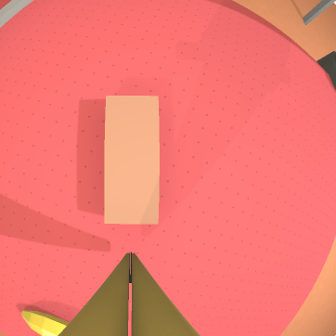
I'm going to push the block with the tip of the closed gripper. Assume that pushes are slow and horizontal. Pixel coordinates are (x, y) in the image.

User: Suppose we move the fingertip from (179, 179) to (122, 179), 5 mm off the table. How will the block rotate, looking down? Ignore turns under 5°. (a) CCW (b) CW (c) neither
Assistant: b
